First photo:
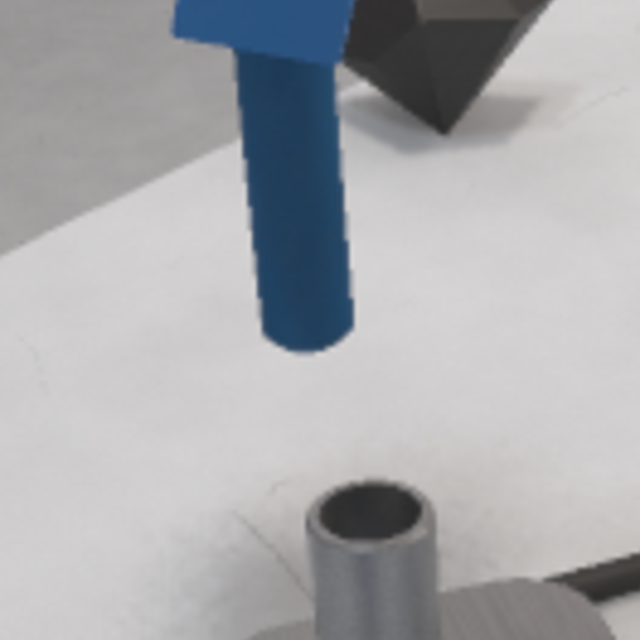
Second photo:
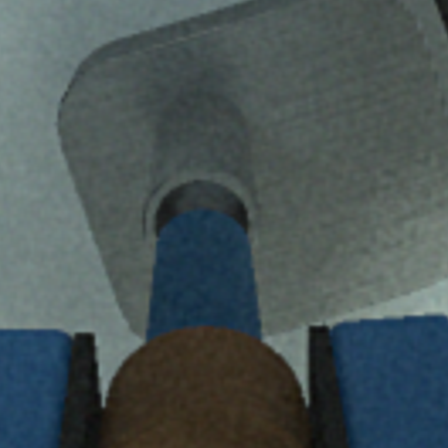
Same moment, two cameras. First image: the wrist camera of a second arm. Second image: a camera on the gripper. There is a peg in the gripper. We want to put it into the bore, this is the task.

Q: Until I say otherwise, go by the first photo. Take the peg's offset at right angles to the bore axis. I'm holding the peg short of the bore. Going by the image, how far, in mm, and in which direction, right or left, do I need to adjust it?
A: 5.0 mm, right
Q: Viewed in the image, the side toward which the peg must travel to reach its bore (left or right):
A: Right
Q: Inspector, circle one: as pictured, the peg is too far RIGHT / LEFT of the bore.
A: Left
